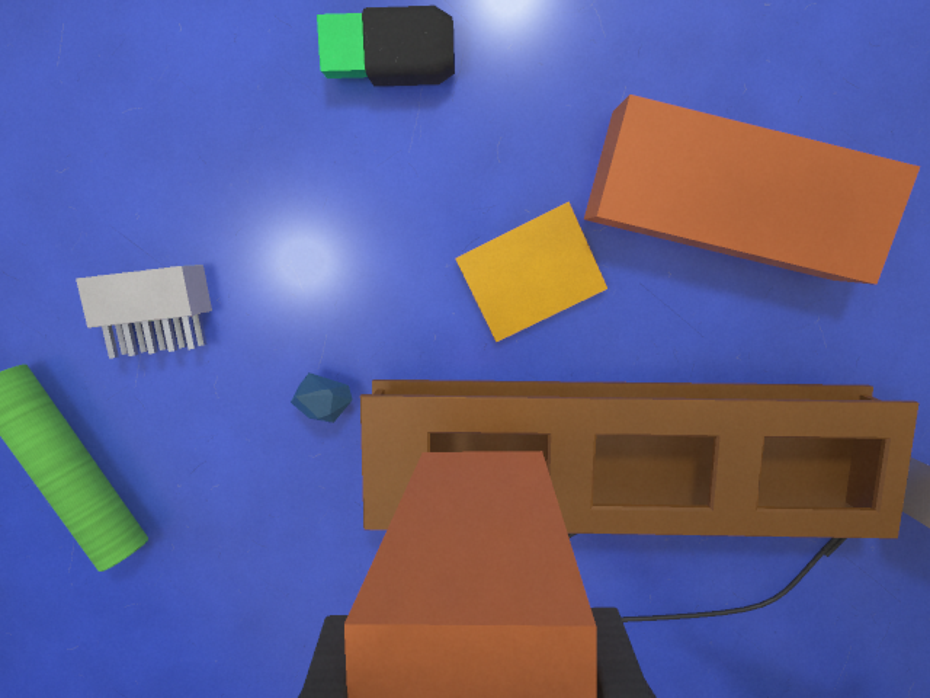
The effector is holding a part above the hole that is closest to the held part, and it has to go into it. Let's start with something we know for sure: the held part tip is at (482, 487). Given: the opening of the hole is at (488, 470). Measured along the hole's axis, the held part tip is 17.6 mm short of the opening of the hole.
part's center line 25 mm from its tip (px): (481, 515)
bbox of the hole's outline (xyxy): [429, 434, 548, 506]
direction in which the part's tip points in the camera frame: [0.05, -0.09, 0.99]
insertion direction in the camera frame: [0.02, -0.18, 0.98]
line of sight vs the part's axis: 19 degrees
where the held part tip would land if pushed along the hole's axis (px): (482, 467)
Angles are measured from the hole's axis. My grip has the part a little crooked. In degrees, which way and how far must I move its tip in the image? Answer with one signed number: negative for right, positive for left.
2°
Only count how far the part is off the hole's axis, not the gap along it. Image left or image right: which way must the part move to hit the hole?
Image right
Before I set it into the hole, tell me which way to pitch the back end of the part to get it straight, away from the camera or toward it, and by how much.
Away from the camera by 5°
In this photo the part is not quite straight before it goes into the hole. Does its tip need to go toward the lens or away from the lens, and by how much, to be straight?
Toward the lens, 5°
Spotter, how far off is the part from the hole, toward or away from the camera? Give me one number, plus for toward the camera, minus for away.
+1 mm
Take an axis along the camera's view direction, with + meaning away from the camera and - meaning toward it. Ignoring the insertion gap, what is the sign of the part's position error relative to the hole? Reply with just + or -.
-
